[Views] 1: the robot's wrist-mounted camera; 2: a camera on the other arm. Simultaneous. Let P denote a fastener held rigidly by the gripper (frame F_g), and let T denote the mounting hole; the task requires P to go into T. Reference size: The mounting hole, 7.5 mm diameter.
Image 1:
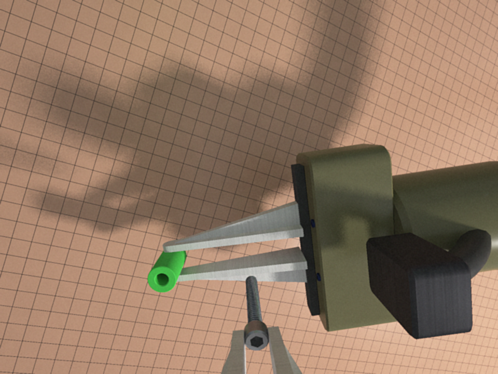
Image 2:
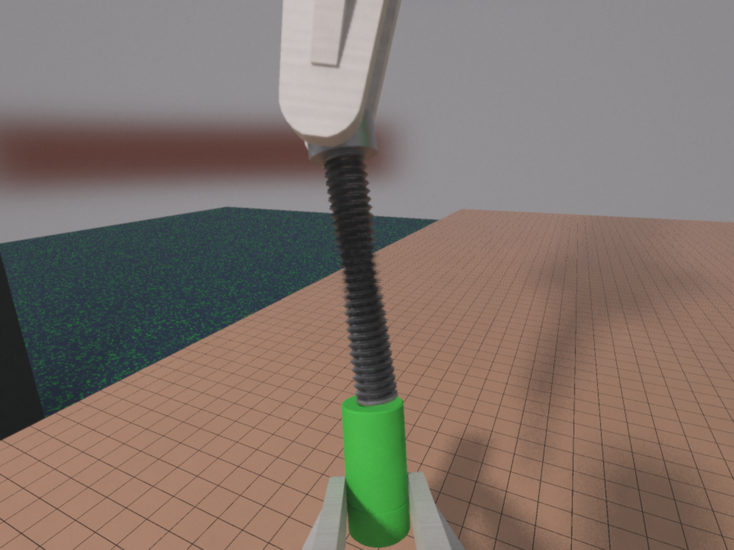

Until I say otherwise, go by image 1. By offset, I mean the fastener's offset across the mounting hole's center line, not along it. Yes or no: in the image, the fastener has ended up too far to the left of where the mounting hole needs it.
No

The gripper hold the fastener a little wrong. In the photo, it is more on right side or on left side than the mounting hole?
Right side

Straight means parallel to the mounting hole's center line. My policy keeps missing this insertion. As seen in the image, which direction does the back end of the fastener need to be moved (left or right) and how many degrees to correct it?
Left, 2 degrees

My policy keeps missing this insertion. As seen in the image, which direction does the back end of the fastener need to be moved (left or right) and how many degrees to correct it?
Left, 2 degrees

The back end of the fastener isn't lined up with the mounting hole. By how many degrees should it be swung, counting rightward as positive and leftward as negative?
-2°

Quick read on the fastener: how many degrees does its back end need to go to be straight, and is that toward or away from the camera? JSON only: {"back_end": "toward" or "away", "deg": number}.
{"back_end": "toward", "deg": 4}

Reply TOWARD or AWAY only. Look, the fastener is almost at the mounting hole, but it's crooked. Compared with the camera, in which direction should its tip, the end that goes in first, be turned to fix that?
AWAY

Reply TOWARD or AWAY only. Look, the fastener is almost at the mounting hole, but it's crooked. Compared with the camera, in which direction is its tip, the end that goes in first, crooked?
TOWARD

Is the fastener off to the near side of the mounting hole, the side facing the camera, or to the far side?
near

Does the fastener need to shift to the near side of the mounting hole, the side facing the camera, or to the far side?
far
